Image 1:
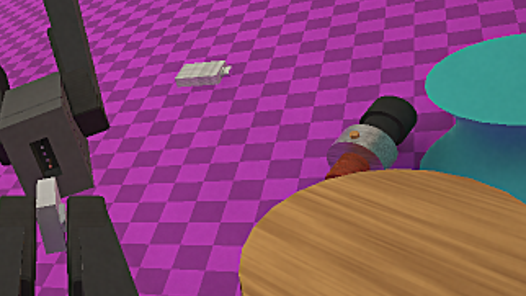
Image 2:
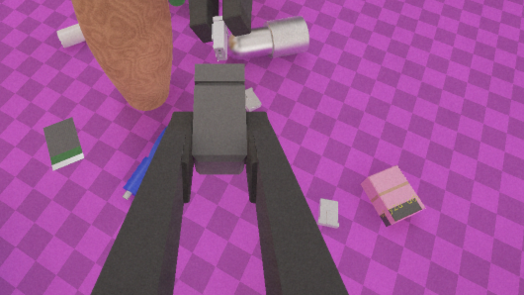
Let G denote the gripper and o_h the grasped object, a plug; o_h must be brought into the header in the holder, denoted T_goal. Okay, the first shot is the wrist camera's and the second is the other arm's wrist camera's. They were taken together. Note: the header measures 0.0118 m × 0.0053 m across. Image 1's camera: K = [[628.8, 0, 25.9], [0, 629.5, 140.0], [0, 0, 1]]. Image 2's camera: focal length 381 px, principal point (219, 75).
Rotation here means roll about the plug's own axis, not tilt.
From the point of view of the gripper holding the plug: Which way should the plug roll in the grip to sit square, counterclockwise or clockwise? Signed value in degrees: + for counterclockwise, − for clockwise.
-13
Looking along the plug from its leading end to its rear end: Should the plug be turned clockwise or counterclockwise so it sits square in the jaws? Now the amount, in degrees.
Counterclockwise, 13°
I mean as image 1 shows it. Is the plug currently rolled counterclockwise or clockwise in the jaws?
Counterclockwise
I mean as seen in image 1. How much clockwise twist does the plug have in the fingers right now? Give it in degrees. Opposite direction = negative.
-13
